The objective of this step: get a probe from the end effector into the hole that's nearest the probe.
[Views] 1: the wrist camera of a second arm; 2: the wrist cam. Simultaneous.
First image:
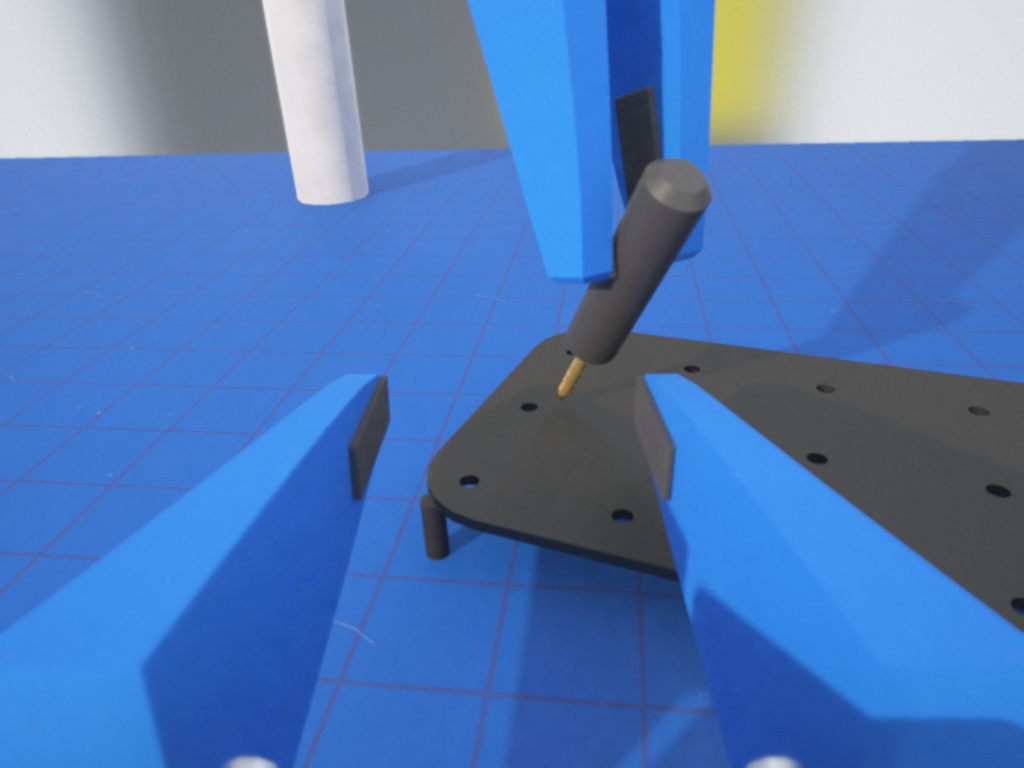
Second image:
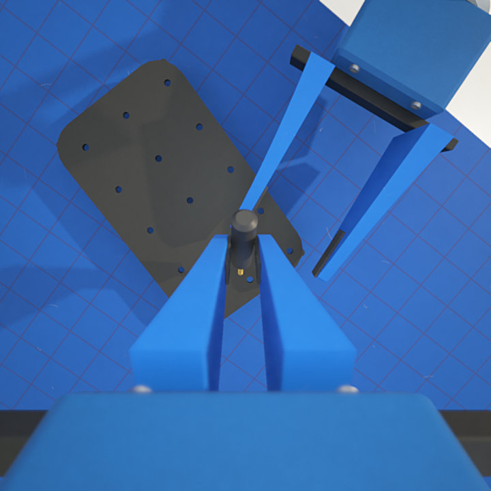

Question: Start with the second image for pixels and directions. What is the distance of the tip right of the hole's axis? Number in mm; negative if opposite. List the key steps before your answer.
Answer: Tip at (240, 275), hole at (250, 279)
Gap along the axis ≈ 1.3 mm
Pushed straight in, it lands at (240, 274)
Its miss has a component of 9.8 px left
Scale that way ≈ 1.54 px/mm
Offset = 9.8 / 1.54 = 6.4 mm
Answer: -6.4

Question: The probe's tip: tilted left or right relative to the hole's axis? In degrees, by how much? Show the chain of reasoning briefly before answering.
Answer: Tip at (240, 275)
50 mm back along its center line: (242, 240)
If it were straight, that would be at (240, 300)
The difference has a component of 2.8 px right
At about 2.08 px/mm, that's 2.8 / 2.08 = 1.3 mm
Its rear end leans asin(1.3 / 50) = 1° that way, so its tip points left
Answer: 1 deg left

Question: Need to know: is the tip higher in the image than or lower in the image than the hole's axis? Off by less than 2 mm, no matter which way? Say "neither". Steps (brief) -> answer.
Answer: Tip at (240, 275), hole at (250, 279)
Gap along the axis ≈ 1.3 mm
Pushed straight in, it lands at (240, 274)
Its miss has a component of 5.1 px up in the image
Scale that way ≈ 1.51 px/mm
Offset = 5.1 / 1.51 = 3.4 mm
Answer: Higher

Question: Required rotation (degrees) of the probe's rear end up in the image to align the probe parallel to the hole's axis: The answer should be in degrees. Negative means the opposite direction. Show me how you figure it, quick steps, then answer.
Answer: Tip at (240, 275)
50 mm back along its center line: (242, 240)
If it were straight, that would be at (240, 300)
The difference has a component of 56.4 px up in the image
At about 2.04 px/mm, that's 56.4 / 2.04 = 27.6 mm
Its rear end leans asin(27.6 / 50) = 34° that way, so its tip points down in the image
Answer: -34
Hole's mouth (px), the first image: (529, 407)
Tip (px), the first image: (559, 400)
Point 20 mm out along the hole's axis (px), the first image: (526, 329)
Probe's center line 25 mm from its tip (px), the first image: (592, 341)
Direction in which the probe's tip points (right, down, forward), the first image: [-0.22, 0.51, 0.83]
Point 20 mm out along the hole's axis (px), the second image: (251, 288)
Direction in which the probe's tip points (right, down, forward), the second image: [-0.03, 0.46, 0.89]
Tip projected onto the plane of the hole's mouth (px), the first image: (559, 405)

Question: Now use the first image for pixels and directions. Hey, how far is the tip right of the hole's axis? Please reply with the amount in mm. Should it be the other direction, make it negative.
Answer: 7.2

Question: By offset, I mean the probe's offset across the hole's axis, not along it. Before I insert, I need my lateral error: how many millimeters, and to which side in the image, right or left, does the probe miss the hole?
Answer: 7.2 mm, right
